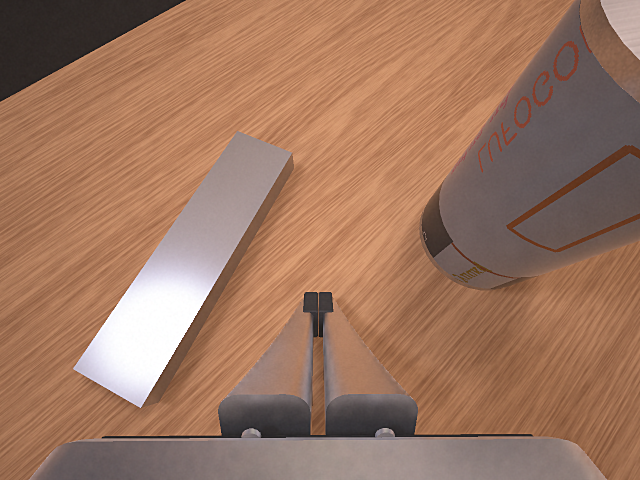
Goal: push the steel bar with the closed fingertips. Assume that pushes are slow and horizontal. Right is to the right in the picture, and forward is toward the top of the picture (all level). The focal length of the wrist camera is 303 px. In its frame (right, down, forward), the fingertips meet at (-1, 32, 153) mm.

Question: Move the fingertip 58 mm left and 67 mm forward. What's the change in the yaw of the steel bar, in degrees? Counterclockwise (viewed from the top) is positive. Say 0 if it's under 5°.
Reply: 28
